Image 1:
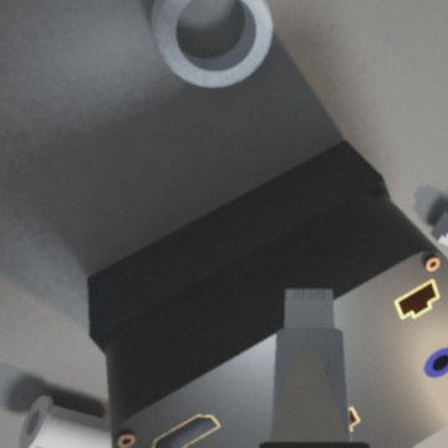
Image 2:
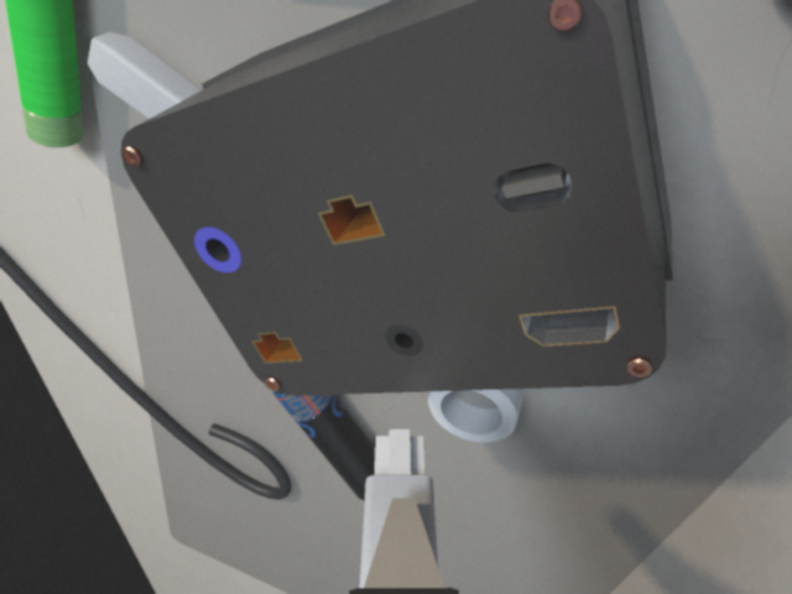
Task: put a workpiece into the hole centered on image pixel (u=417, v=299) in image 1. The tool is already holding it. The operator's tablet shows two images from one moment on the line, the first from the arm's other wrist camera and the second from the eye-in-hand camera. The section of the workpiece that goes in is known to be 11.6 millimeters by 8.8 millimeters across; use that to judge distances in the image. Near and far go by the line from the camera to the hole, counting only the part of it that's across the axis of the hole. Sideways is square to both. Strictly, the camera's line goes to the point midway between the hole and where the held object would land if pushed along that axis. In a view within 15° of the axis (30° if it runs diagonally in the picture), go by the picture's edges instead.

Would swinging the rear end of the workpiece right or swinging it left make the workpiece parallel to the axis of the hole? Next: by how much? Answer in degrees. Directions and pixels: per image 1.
right, 20 degrees

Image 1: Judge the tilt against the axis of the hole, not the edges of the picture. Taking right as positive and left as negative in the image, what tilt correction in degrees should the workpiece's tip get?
-20°

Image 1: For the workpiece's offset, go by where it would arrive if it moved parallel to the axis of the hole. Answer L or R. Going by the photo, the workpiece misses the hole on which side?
L

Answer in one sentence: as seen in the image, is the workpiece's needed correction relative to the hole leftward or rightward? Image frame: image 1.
Its needed correction is rightward.

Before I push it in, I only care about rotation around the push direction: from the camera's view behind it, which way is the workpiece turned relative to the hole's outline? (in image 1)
Clockwise

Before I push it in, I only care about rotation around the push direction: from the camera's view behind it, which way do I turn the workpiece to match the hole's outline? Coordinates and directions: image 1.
Counterclockwise

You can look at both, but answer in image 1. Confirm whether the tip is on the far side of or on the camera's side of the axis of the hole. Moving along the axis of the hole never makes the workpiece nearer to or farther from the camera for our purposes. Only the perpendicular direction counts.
camera's side

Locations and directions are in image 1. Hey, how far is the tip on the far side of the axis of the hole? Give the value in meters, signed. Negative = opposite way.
-0.031
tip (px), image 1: (308, 297)
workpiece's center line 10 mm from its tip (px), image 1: (309, 329)
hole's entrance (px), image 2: (277, 350)
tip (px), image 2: (399, 444)
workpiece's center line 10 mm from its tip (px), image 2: (399, 475)
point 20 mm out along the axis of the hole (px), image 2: (235, 405)
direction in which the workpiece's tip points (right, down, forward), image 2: [0.00, -0.53, 0.85]
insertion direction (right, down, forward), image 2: [0.33, -0.58, 0.74]
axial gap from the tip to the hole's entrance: 0.006 m
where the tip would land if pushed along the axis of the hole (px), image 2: (408, 425)
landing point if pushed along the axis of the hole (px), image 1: (300, 282)
